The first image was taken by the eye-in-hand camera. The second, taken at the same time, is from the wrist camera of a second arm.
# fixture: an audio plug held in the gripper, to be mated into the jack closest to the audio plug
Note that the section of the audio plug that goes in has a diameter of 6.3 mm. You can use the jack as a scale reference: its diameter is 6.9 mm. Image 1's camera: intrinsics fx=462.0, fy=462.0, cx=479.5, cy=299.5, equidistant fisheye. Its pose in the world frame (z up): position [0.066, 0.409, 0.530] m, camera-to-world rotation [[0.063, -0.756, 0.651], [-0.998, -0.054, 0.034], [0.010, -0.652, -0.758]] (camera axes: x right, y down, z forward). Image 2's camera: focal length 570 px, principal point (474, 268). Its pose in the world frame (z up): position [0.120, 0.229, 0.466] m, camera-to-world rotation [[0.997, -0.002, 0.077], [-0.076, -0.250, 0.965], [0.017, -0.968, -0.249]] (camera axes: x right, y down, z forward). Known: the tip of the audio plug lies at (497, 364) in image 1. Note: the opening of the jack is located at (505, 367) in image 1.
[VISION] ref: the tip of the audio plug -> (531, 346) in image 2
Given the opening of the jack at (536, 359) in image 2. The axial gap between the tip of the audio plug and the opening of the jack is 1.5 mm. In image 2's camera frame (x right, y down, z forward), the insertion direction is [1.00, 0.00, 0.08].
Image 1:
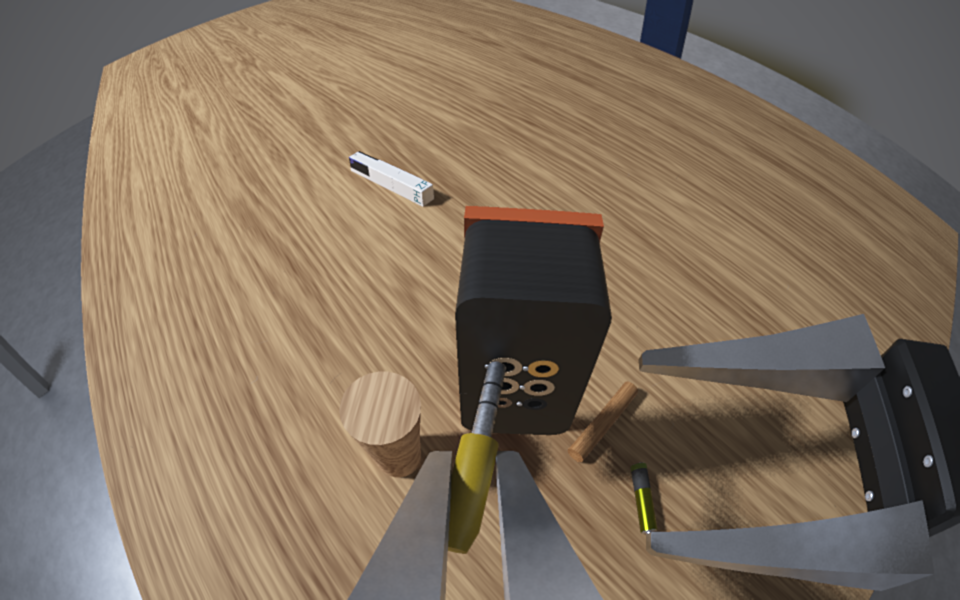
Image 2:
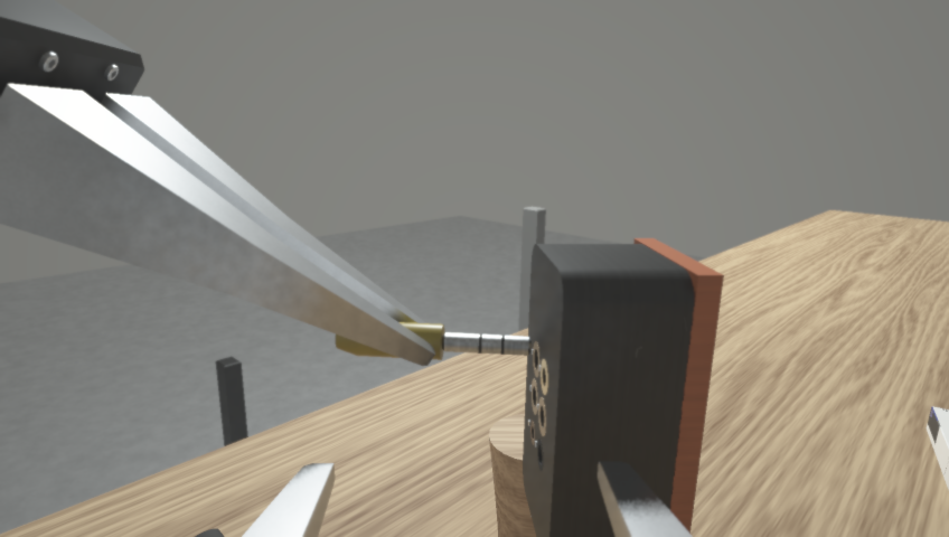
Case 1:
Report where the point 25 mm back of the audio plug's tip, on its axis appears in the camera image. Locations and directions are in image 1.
(483, 428)

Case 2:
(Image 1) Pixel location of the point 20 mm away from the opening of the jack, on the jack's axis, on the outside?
(503, 417)

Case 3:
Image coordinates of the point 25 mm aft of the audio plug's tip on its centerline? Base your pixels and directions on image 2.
(457, 342)

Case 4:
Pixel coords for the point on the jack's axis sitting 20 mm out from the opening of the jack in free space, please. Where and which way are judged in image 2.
(476, 360)

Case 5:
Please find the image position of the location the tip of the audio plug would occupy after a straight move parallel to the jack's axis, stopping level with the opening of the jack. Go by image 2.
(535, 346)

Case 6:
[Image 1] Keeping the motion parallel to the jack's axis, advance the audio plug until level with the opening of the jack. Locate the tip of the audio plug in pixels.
(497, 361)

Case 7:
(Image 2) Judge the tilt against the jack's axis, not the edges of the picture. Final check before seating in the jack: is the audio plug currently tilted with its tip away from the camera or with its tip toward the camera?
It is tilted with its tip 7.7° toward the camera.

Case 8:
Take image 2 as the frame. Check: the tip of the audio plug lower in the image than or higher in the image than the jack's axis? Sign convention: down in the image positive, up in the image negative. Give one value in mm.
-4.3

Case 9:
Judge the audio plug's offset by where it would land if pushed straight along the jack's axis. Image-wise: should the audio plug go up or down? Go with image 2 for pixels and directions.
Down

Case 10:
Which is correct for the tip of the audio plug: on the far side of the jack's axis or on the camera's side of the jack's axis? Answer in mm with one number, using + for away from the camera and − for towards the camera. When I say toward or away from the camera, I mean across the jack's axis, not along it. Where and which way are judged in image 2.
1.3

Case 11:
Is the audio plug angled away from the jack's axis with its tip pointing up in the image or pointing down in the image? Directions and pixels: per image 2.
down

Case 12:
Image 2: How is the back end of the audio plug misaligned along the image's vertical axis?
Tilted up
